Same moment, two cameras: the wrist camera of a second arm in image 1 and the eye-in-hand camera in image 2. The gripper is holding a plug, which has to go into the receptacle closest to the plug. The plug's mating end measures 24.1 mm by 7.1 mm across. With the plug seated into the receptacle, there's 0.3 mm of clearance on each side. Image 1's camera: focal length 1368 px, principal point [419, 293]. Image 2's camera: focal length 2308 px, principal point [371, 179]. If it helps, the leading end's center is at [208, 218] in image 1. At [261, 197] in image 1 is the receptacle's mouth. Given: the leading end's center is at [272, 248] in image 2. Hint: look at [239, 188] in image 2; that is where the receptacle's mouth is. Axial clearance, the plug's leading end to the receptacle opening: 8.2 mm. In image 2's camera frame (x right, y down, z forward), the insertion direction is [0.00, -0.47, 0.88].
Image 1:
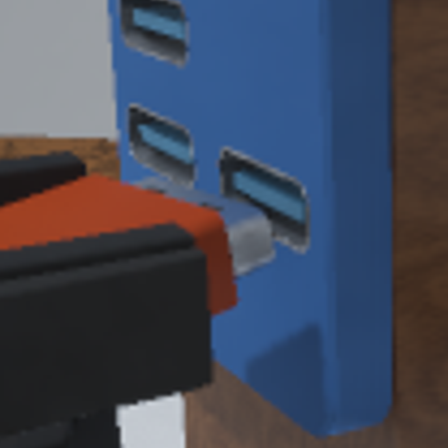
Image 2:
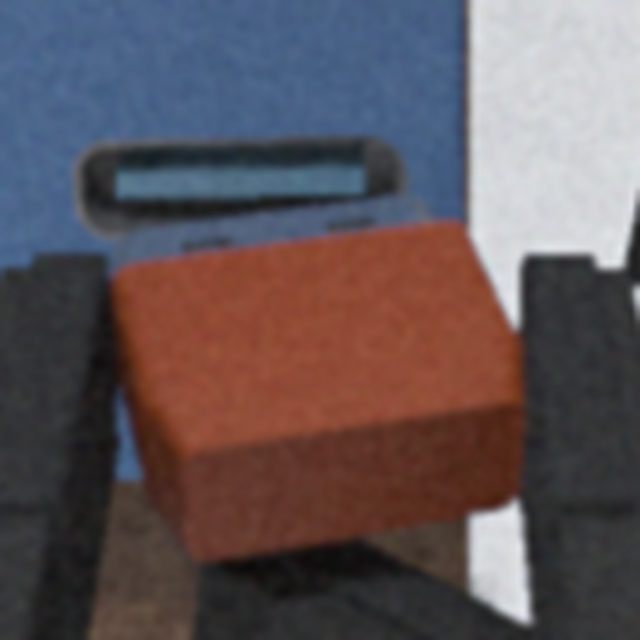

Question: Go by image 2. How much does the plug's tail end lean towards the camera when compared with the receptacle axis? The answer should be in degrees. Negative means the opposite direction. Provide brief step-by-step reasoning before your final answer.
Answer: Leading end at [272, 248]
20 mm back along its center line: [334, 421]
If it were straight, that would be at [261, 395]
The difference has a component of 26.2 px away from the camera
At about 12.32 px/mm, that's 26.2 / 12.32 = 2.1 mm
Its tail end leans asin(2.1 / 20) = 6° that way, so its leading end points towards the camera
Answer: -6

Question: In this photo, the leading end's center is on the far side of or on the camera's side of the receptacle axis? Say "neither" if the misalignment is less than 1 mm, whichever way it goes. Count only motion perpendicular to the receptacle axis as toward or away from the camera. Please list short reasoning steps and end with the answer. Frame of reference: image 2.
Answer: Image 2: leading end at [272, 248], receptacle at [239, 188]
Image 1: leading end at [208, 218], receptacle at [261, 197]
Let g be the gap along the axis, d the offset away from image 2's camera, and s the offset to the right in image 2
s ≈ 2.9 mm
In image 2 it looks 4.2 mm out along the axis: 0.48 g + 0.88 d - 0.01 s = 4.2
In image 1 it looks 6.5 mm out along the axis: 0.92 g + 0.16 d - 0.37 s = 6.5
Solving: g = 8.2 mm, d = 0.3 mm
Answer: neither

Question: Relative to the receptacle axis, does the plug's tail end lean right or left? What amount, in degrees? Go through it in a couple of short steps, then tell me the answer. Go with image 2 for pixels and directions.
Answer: Leading end at [272, 248]
20 mm back along its center line: [334, 421]
If it were straight, that would be at [261, 395]
The difference has a component of 76.2 px right
At about 14.84 px/mm, that's 76.2 / 14.84 = 5.1 mm
Its tail end leans asin(5.1 / 20) = 15° that way, so its leading end points left
Answer: 15° right

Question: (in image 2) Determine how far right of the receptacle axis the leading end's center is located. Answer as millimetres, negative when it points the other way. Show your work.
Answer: Leading end at [272, 248], receptacle at [239, 188]
Gap along the axis ≈ 8.2 mm
Pushed straight in, it lands at [276, 196]
Its miss has a component of 37.3 px right
Scale that way ≈ 12.89 px/mm
Offset = 37.3 / 12.89 = 2.9 mm
Answer: 2.9
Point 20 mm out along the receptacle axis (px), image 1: [104, 221]
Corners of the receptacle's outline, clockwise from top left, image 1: [219, 147], [306, 188], [308, 253], [222, 205]
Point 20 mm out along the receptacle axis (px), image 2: [225, 322]
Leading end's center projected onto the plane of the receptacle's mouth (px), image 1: [272, 208]

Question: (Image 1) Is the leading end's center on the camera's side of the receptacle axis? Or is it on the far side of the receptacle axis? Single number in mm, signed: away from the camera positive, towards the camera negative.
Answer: -2.5

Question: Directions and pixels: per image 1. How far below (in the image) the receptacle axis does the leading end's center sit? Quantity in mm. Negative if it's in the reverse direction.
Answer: 1.5

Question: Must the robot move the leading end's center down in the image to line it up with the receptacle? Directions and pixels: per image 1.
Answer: No
